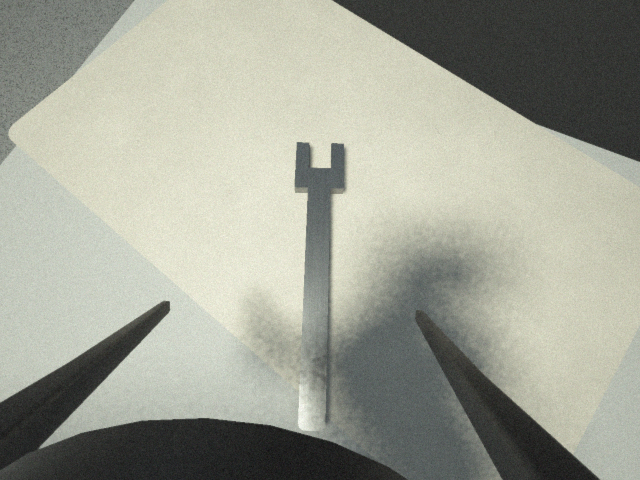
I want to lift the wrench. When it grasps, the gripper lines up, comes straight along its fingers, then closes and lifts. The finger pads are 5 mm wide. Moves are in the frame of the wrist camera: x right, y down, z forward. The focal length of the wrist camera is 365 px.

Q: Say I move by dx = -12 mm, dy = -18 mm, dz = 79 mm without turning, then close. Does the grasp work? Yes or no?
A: Yes

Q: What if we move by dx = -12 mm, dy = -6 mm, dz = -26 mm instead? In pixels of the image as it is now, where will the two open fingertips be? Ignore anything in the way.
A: (99, 302) and (399, 312)

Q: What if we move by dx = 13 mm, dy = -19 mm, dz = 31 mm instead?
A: (223, 255) and (425, 262)

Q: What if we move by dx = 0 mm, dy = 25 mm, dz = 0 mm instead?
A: (170, 369) and (415, 378)

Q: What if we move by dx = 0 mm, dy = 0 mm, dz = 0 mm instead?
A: (169, 305) and (415, 314)

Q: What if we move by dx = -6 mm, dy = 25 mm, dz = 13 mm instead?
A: (168, 357) and (394, 365)

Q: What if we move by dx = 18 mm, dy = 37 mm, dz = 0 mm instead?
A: (215, 398) and (461, 407)
